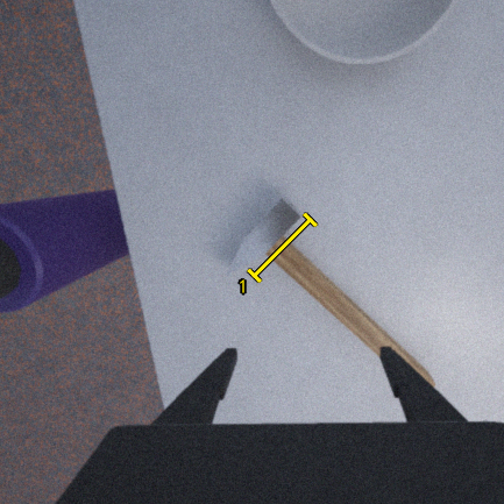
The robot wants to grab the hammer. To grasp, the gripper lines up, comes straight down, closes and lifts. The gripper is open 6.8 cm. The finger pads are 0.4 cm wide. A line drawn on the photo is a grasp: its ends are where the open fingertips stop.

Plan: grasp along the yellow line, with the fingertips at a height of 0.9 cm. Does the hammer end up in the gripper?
Yes
